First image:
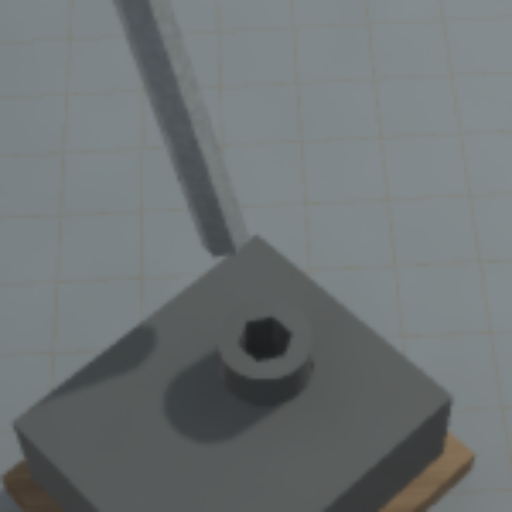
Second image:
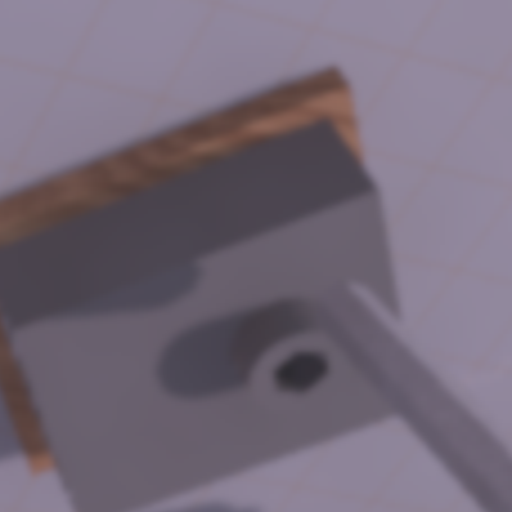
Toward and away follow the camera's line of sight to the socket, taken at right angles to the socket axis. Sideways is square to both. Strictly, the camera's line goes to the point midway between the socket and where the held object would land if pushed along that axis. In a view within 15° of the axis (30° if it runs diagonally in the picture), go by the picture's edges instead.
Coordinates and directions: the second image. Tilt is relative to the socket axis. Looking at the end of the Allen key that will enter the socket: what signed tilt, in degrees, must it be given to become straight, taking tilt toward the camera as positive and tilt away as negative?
19°
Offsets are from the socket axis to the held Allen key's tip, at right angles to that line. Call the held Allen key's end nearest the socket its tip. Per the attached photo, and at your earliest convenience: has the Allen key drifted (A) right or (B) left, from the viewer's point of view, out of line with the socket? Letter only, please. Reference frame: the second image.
A
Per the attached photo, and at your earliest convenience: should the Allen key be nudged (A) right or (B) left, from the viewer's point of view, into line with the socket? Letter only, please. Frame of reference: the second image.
B
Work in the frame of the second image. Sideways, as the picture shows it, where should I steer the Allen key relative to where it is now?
Further left
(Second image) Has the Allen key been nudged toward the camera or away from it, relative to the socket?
Toward it
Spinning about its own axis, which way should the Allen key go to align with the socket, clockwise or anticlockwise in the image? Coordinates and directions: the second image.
It should go anticlockwise.
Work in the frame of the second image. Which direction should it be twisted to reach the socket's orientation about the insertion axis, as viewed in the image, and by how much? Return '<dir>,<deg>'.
counterclockwise,14
